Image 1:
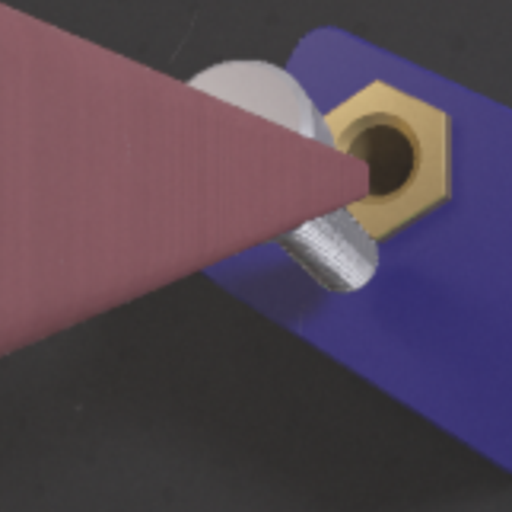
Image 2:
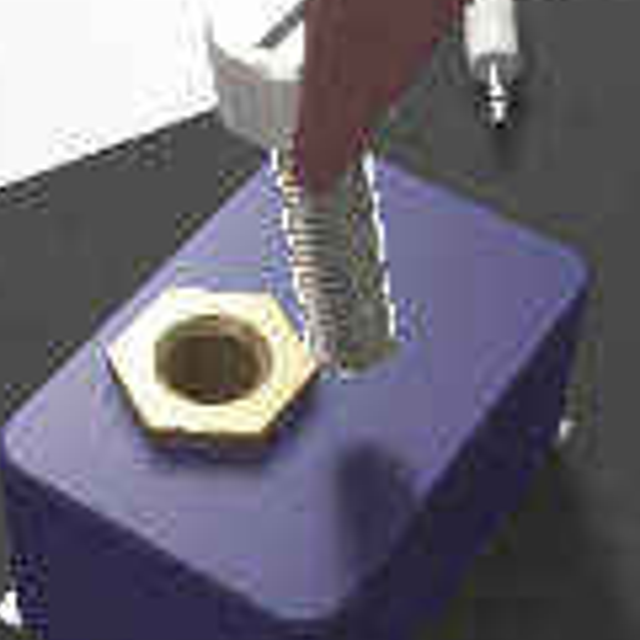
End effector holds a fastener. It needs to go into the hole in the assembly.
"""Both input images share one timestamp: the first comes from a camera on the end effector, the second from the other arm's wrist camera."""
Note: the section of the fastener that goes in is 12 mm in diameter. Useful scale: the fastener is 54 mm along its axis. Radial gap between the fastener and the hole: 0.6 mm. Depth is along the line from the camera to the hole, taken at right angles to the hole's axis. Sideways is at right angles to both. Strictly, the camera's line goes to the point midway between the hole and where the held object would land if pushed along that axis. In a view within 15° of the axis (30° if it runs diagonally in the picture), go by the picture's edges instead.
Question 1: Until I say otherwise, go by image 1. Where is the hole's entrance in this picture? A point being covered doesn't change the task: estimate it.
[375, 158]
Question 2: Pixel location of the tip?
[345, 260]
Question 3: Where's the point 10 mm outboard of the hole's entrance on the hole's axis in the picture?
[355, 146]
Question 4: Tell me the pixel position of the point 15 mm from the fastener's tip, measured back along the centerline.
[318, 232]
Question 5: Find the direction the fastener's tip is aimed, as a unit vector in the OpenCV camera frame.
[0.36, 0.36, 0.86]
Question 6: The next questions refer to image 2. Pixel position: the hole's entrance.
[212, 358]
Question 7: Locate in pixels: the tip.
[352, 348]
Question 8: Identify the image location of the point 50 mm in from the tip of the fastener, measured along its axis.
[303, 43]
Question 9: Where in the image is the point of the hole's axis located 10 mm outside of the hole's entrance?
[213, 309]
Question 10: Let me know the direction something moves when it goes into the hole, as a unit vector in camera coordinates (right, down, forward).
[-0.07, 0.71, 0.70]
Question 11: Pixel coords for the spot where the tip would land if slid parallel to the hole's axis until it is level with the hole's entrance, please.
[349, 382]
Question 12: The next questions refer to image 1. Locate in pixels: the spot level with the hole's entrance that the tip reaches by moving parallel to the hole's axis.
[360, 265]
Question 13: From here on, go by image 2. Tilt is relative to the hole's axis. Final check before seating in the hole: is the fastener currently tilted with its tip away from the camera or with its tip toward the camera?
It is tilted with its tip 4.9° toward the camera.
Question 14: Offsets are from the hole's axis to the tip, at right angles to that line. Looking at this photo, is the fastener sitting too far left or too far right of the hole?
It's sitting too far right.
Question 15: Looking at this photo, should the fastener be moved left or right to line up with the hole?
It should be moved left.
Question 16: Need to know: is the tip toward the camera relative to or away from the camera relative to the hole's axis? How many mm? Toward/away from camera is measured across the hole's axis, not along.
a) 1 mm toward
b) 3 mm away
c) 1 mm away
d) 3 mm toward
d
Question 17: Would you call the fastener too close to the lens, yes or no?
Yes
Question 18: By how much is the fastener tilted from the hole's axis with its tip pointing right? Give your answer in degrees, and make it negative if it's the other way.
10.0
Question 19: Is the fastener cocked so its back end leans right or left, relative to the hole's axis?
left
